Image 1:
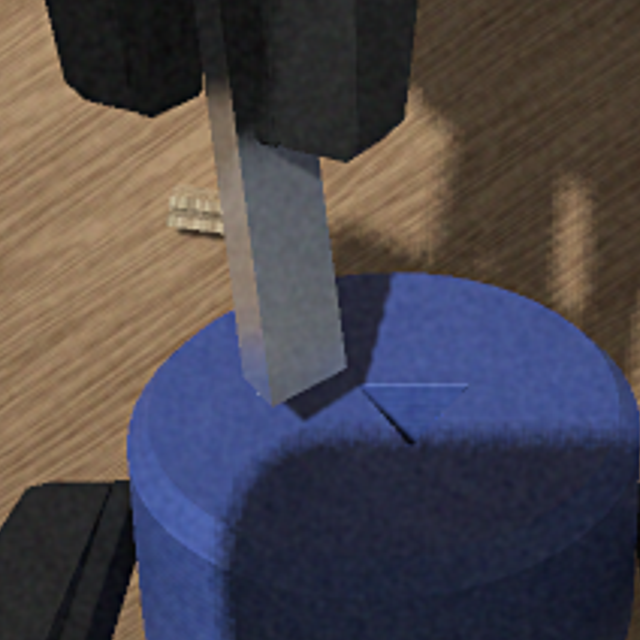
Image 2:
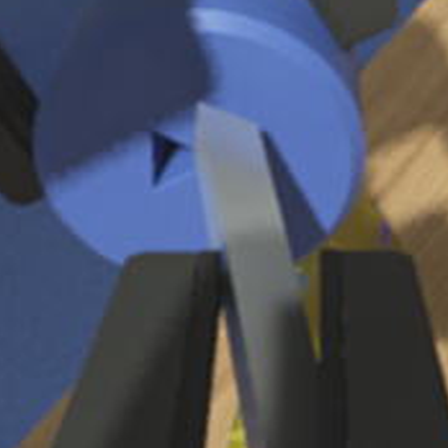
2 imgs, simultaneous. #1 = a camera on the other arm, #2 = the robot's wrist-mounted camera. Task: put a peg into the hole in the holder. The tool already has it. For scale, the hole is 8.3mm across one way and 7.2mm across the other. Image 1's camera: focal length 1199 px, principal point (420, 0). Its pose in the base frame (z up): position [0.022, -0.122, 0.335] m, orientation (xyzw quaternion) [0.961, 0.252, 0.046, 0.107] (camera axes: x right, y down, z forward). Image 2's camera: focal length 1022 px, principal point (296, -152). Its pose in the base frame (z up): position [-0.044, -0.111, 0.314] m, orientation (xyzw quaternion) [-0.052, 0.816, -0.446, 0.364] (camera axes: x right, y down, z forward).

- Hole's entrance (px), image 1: (412, 403)
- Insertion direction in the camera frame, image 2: [0.01, -0.35, 0.94]
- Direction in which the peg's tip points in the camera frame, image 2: [-0.22, -0.49, 0.85]
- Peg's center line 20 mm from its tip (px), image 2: (250, 286)
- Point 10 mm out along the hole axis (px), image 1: (410, 281)
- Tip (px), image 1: (287, 383)
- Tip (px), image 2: (216, 127)
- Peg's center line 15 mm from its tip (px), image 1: (259, 170)
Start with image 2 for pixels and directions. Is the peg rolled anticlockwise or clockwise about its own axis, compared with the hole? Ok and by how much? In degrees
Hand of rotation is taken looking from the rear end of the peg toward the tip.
Clockwise, 4.9°
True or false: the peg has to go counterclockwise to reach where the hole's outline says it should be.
True.
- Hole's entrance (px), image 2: (173, 160)
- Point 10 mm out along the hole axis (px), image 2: (161, 221)
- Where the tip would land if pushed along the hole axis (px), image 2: (219, 103)
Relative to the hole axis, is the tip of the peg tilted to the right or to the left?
Left
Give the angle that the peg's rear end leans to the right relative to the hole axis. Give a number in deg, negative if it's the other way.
14.8
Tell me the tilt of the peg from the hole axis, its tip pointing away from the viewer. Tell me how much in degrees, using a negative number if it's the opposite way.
-6.7
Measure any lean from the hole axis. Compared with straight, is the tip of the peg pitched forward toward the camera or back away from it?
The tip is pitched forward toward the camera.
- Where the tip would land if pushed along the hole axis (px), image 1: (290, 435)
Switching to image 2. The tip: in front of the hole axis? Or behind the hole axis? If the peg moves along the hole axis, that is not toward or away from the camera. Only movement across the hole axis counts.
In front
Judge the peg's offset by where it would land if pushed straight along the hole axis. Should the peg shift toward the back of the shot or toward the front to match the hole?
Toward the back
